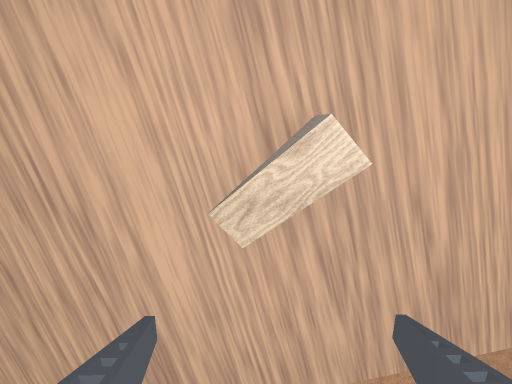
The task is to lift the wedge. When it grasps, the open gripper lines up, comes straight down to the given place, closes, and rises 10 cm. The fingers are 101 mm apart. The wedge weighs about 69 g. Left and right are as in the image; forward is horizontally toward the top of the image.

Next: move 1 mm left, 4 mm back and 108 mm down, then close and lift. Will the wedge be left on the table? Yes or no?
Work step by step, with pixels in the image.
Open fingertips: (201, 234) and (325, 233)
Their height above the table: 10 mm
Way in: clear.
The fingers overlap it by 4 mm from their tips.
They meet a corner or a slope.
That's too steep for friction to hold.
Answer: Yes
